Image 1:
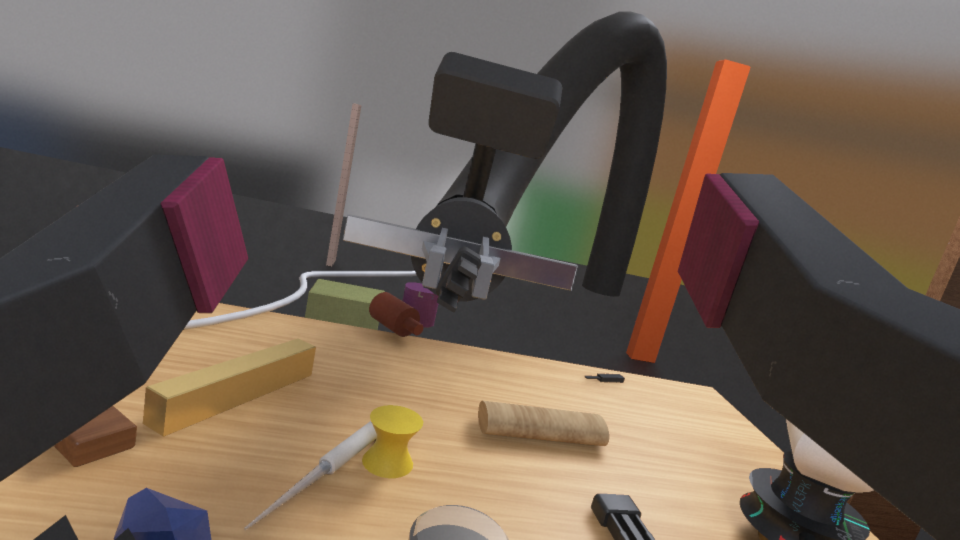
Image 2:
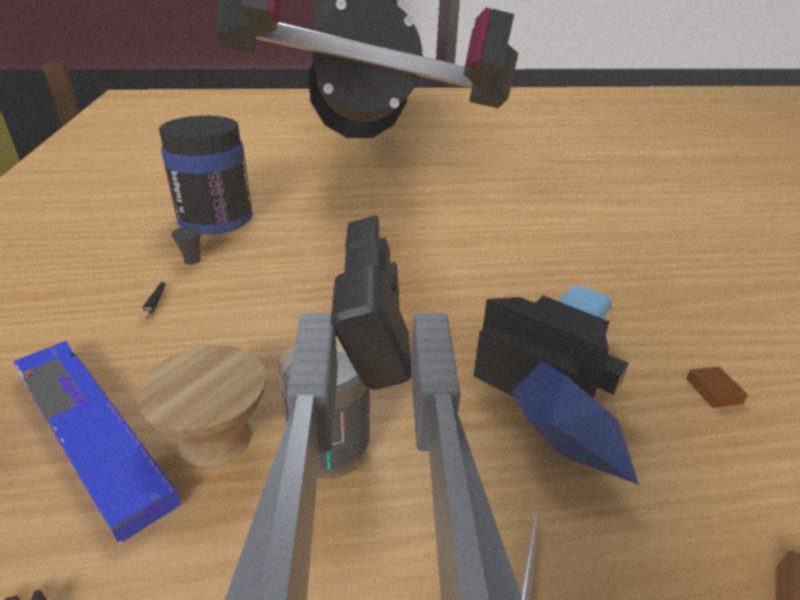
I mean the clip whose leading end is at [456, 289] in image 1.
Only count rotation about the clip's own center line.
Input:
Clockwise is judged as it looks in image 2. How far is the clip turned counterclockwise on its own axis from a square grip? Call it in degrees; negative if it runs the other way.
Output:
19
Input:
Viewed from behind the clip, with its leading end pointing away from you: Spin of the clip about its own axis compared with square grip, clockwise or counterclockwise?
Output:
Counterclockwise
